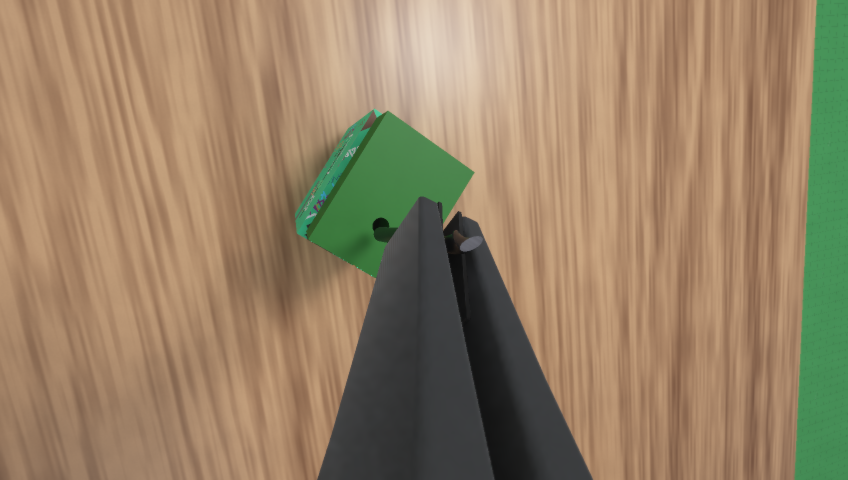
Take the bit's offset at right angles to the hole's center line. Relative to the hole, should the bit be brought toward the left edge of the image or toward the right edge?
It should be brought toward the right edge.
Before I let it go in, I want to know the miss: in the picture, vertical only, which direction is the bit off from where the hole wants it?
Down
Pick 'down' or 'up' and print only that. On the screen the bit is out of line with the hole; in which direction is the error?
down
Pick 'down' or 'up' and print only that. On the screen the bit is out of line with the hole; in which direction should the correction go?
up
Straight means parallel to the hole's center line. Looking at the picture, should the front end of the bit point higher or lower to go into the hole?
higher
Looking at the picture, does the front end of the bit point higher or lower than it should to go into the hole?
lower
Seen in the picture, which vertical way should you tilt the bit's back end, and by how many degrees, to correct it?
Down, 5.9°
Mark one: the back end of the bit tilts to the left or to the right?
right
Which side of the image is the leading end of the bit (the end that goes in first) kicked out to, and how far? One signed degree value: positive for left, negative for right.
2.0°
